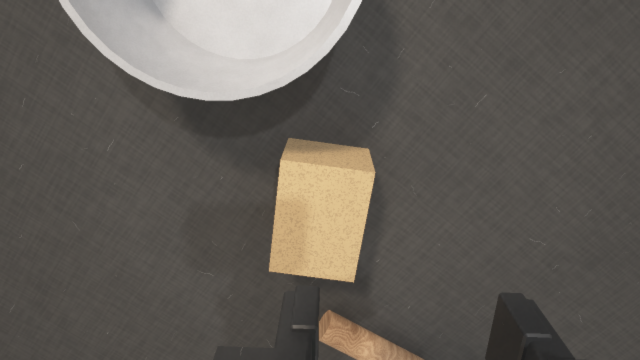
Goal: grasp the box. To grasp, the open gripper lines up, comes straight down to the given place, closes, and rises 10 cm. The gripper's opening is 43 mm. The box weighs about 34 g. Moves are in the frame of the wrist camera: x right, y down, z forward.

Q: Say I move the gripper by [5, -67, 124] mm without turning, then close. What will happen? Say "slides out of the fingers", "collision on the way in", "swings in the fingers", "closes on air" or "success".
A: closes on air

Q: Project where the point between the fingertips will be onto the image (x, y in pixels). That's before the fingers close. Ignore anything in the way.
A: [367, 123]

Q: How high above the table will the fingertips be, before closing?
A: 16 mm

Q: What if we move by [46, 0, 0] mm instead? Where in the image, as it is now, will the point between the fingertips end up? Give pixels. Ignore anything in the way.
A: [589, 323]

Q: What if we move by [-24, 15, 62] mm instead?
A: [312, 307]

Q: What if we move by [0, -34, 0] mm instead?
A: [404, 188]

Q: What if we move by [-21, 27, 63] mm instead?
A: [321, 337]

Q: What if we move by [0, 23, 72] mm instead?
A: [370, 318]

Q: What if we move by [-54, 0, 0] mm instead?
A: [191, 323]
